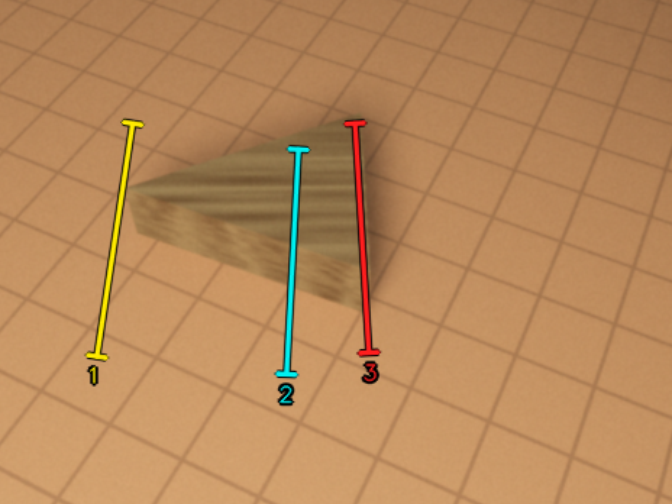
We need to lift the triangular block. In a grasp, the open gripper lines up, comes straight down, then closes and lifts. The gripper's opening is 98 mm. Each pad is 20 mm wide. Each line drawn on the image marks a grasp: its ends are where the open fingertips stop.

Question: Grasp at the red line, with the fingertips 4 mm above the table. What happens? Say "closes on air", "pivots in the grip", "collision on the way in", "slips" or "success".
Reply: success
